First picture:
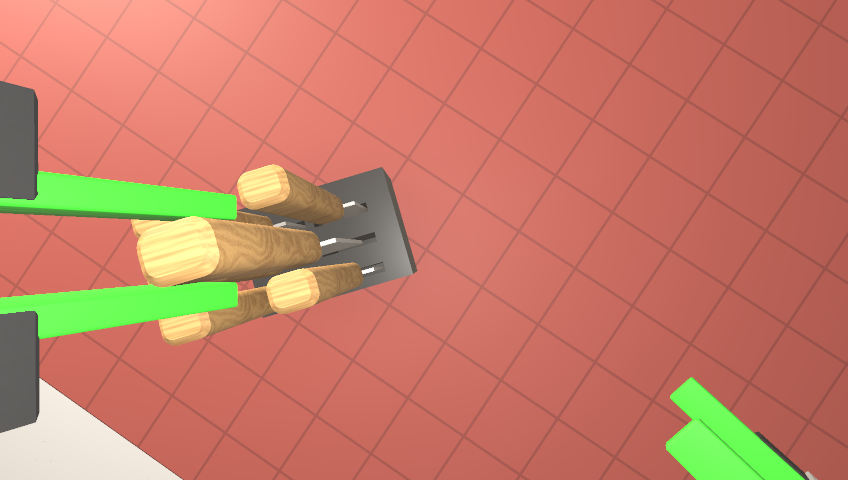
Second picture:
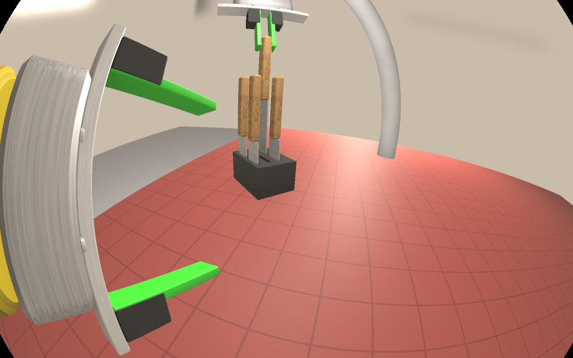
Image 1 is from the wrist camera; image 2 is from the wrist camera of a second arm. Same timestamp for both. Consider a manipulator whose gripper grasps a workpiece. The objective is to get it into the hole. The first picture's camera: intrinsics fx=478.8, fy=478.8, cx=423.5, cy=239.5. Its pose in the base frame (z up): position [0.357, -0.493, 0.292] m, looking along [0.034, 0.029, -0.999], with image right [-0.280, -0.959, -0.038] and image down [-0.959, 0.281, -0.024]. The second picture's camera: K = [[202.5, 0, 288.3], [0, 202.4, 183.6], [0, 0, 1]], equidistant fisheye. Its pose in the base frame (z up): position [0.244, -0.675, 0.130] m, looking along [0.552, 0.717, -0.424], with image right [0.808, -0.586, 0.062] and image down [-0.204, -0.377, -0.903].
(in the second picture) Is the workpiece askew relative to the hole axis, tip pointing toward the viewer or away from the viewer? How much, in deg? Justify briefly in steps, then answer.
If it were straight, the workpiece would be seen about 74° from end-on
It's seen about 74° from end-on
Its tail end leans 74 - 74 = 0°
=> 0°
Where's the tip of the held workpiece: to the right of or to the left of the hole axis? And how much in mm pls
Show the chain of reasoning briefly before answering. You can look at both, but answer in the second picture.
Tip at (261, 150), hole at (263, 158)
Gap along the axis ≈ 11.7 mm
Pushed straight in, it lands at (261, 158)
Its miss has a component of 2.3 px to the left
Scale that way ≈ 0.74 px/mm
Offset = 2.3 / 0.74 = 3.1 mm
=> 3.1 mm left
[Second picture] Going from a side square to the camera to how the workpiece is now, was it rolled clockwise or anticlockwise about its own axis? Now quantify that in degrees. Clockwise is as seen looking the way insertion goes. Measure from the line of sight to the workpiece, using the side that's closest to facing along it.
29° anticlockwise
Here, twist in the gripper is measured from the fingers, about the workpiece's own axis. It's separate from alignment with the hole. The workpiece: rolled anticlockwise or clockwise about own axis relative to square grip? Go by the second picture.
anticlockwise
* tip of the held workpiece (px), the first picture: (339, 249)
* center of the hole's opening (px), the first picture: (348, 244)
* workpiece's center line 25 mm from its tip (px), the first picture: (328, 249)
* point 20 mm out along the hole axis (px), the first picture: (340, 243)
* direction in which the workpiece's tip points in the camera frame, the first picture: [0.03, 0.02, 1.00]
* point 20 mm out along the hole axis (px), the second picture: (264, 144)
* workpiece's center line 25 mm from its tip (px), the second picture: (262, 132)
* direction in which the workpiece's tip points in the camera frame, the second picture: [-0.06, 0.90, 0.43]
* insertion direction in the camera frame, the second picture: [-0.06, 0.90, 0.42]
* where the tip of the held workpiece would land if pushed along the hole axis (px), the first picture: (344, 249)
